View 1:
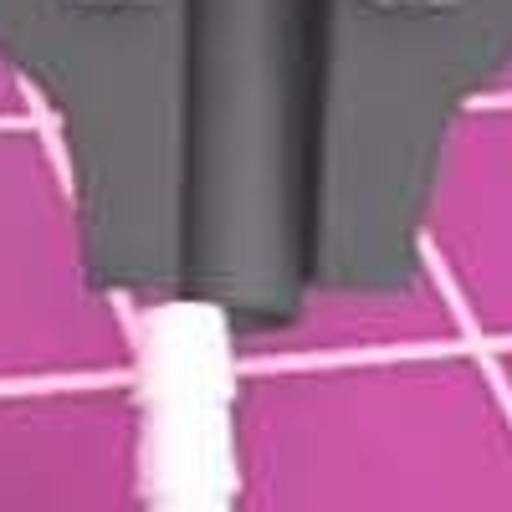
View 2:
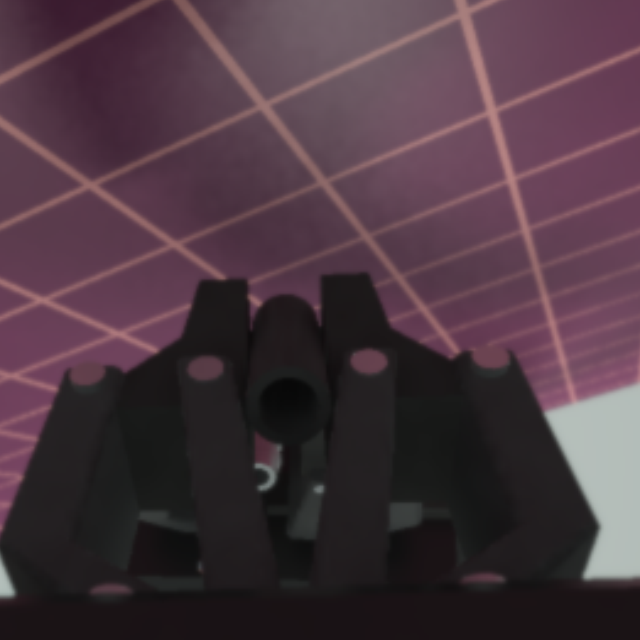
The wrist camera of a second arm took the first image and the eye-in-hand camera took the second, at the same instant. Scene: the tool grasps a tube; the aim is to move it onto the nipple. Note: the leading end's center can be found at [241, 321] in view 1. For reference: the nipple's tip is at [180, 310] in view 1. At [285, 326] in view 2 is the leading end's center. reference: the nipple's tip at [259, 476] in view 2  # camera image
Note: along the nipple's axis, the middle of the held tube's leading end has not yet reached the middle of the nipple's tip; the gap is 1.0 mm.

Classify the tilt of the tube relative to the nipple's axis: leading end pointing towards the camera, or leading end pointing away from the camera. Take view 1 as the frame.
towards

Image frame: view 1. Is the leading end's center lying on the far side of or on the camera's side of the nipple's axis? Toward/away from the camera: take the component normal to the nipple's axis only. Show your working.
View 1: leading end at [241, 321], nipple at [180, 310]
View 2: leading end at [285, 326], nipple at [259, 476]
Let g be the gap along the axis, d the offset away from view 1's camera, and s the offset to the right in view 1
s ≈ 4.4 mm
In view 1 it looks -1.1 mm out along the axis: 1.0 g - 0.07 d = -1.1
In view 2 it looks -24.0 mm out along the axis: 0.57 g - 0.82 d - 0.09 s = -24.0
Solving: g = 1.0 mm, d = 29.5 mm
Final answer: far side

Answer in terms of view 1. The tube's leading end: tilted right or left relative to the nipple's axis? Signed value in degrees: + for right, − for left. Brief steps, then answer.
Leading end at [241, 321]
20 mm back along its center line: [246, 68]
If it were straight, that would be at [233, 58]
The difference has a component of 13.0 px right
At about 12.55 px/mm, that's 13.0 / 12.55 = 1.0 mm
Its rear end leans asin(1.0 / 20) = 3° that way, so its leading end points left
Final answer: -3
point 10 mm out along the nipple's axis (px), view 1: [175, 152]
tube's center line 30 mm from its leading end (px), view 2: [287, 392]
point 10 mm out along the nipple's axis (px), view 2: [255, 510]
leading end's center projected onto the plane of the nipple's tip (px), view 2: [285, 323]
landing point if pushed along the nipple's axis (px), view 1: [241, 333]

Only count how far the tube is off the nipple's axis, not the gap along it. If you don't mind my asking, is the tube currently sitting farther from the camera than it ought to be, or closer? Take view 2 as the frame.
closer

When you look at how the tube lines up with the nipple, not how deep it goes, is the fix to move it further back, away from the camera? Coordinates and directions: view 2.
Yes
